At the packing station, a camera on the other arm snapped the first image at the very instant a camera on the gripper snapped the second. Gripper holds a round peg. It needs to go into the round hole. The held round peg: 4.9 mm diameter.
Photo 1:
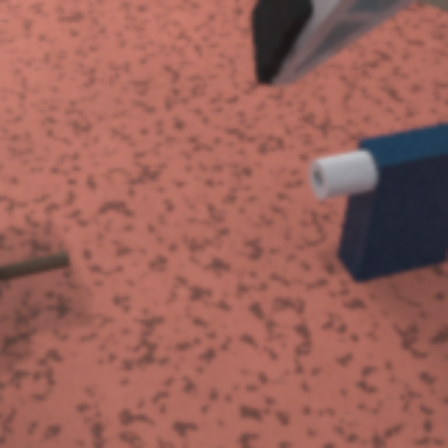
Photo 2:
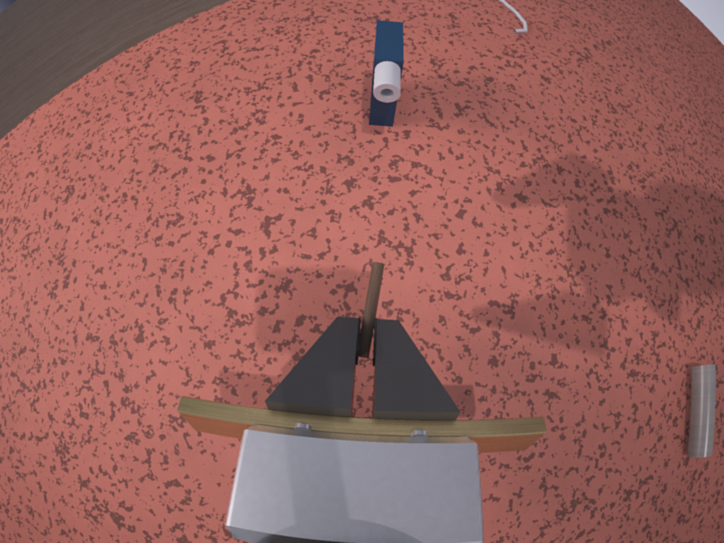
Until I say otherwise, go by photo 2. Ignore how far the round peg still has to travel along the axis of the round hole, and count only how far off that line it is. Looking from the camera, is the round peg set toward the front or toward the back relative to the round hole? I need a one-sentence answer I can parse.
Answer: It is set toward the back.
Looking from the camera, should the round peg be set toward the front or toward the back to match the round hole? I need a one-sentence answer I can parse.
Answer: It should be set toward the front.
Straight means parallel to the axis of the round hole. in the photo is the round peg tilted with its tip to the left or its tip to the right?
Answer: right
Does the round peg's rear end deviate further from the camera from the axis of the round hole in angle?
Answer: Yes
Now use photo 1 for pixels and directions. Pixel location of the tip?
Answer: (69, 258)
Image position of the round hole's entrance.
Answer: (318, 180)
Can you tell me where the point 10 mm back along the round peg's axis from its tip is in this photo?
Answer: (36, 265)
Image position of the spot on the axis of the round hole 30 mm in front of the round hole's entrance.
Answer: (227, 198)
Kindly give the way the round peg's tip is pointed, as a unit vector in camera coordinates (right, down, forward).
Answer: [0.98, -0.22, 0.05]
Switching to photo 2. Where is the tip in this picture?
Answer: (378, 263)
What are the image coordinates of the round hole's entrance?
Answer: (386, 93)
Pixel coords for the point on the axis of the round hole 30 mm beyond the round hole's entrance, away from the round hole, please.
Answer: (385, 143)
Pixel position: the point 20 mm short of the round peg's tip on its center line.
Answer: (369, 314)
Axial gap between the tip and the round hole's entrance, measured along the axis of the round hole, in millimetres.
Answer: 80 mm
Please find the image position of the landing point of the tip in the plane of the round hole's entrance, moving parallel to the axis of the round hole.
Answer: (385, 108)
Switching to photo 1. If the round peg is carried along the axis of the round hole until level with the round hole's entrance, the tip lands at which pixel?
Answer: (314, 206)
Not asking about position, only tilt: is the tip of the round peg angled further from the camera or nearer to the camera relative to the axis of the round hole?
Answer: Nearer
